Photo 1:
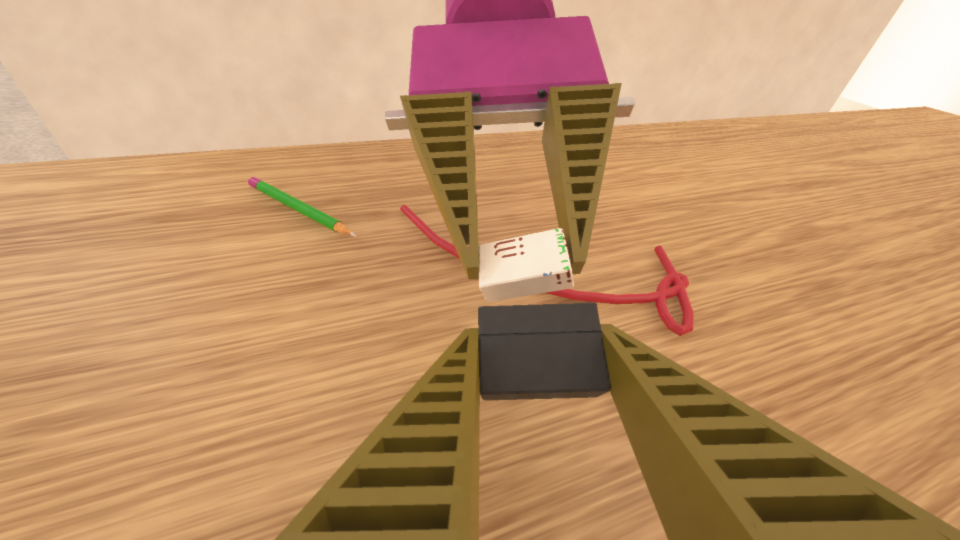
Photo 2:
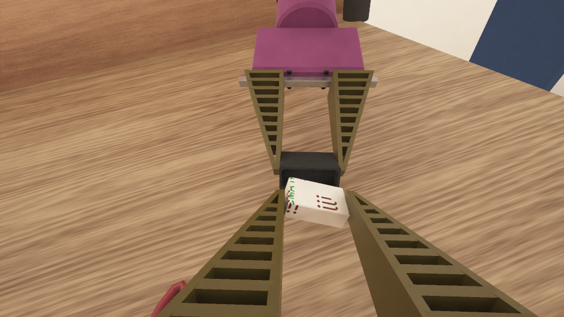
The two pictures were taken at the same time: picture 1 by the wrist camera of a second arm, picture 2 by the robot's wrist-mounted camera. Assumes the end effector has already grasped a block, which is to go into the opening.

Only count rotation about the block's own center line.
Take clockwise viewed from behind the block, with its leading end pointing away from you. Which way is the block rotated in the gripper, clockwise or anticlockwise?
Clockwise
